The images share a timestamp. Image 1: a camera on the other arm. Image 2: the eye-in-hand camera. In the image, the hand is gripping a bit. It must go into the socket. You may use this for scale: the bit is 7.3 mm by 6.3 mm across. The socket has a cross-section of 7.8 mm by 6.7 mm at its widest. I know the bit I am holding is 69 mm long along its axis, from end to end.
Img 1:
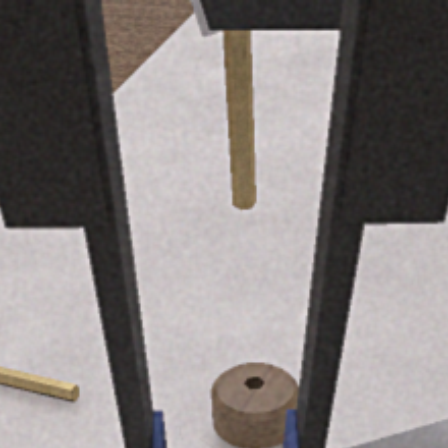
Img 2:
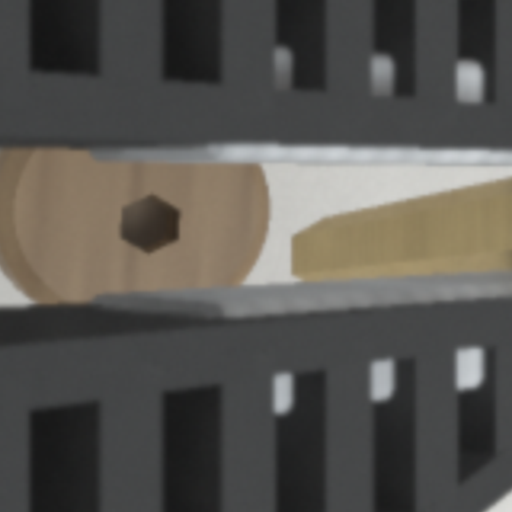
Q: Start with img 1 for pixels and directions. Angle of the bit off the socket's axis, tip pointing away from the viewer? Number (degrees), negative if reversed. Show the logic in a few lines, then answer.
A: Tip at [244, 204]
30 mm back along its center line: [240, 103]
If it were straight, that would be at [243, 99]
The difference has a component of 3.1 px toward the viewer
At about 1.48 px/mm, that's 3.1 / 1.48 = 2.1 mm
Its back end leans asin(2.1 / 30) = 4° that way, so its tip points away from the viewer
So: 4
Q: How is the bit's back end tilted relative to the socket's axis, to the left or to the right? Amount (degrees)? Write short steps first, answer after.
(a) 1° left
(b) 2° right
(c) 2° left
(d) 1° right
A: Tip at [244, 204]
30 mm back along its center line: [240, 103]
If it were straight, that would be at [243, 99]
The difference has a component of 3.6 px to the left
At about 3.73 px/mm, that's 3.6 / 3.73 = 1.0 mm
Its back end leans asin(1.0 / 30) = 2° that way, so its tip points to the right
So: c
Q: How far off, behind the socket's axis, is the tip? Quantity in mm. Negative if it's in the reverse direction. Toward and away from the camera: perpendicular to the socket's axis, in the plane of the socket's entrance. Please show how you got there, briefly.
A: Tip at [244, 204], socket at [254, 383]
Gap along the axis ≈ 66.2 mm
Pushed straight in, it lands at [246, 378]
Its miss has a component of 5.2 px away from the viewer
Scale that way ≈ 1.8 px/mm
Offset = 5.2 / 1.8 = 2.9 mm
So: 2.9
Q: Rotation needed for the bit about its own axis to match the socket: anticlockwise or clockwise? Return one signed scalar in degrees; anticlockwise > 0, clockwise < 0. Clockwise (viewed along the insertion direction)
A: -4
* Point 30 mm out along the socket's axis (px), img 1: [254, 312]
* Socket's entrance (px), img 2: [150, 223]
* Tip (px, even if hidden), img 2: [324, 254]
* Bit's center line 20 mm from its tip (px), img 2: [391, 245]
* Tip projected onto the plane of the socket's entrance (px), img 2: [182, 236]
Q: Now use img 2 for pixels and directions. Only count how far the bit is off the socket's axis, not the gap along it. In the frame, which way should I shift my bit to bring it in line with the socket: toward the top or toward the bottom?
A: top
